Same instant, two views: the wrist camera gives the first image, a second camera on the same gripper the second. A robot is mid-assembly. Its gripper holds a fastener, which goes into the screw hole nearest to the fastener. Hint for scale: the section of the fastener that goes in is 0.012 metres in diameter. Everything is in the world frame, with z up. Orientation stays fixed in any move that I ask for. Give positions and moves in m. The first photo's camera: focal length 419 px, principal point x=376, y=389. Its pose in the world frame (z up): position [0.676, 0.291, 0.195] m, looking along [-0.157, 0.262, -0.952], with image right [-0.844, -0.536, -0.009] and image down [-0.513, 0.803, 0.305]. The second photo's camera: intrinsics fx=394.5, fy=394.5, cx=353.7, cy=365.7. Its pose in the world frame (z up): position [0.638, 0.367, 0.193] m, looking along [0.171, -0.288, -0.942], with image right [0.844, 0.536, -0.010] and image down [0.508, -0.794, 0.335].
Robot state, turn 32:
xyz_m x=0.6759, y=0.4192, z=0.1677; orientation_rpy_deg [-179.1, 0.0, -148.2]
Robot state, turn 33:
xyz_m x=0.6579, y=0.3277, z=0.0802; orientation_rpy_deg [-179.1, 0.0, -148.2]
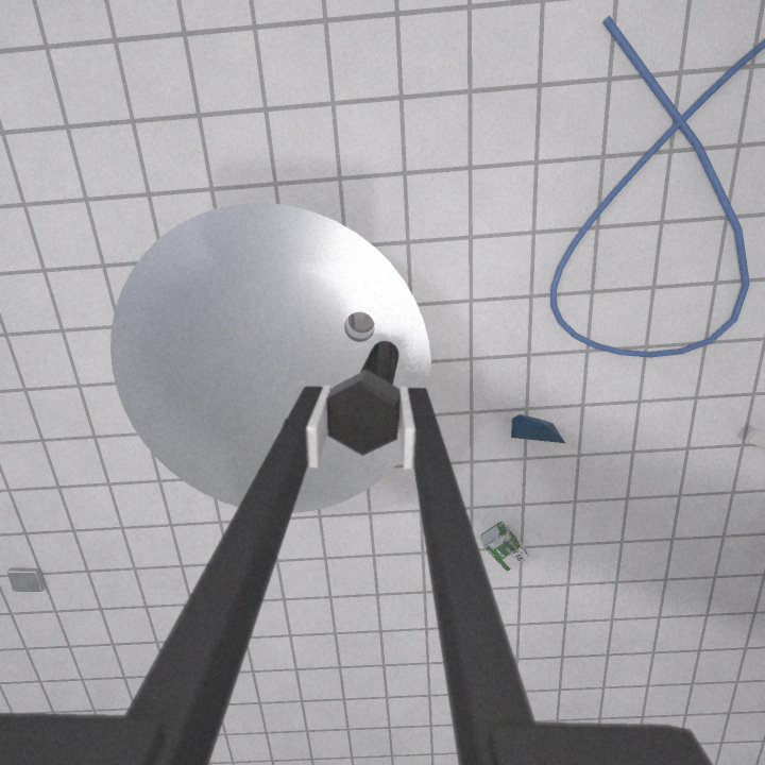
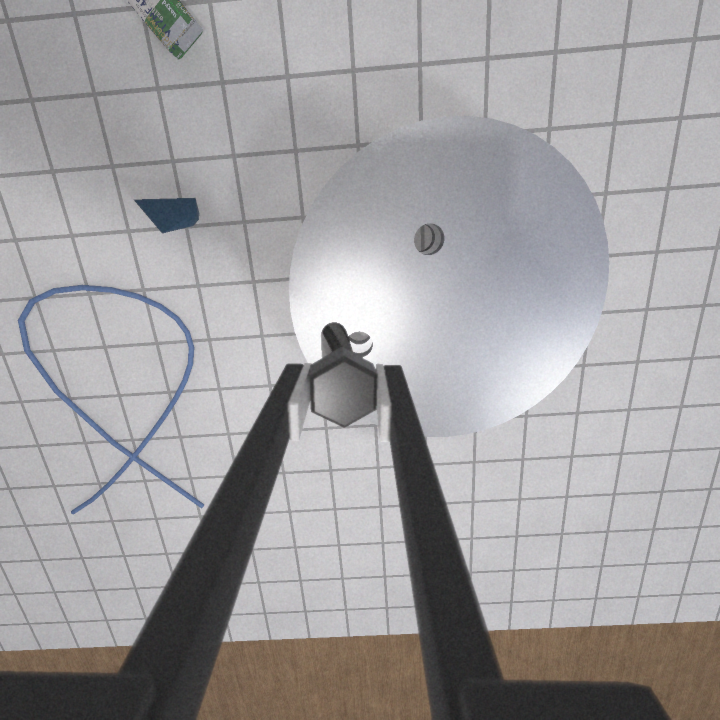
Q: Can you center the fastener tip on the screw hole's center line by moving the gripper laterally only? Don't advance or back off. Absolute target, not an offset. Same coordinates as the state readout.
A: x=0.6721, y=0.3262, z=0.0802
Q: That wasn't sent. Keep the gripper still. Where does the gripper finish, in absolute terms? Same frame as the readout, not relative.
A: x=0.6579, y=0.3277, z=0.0802
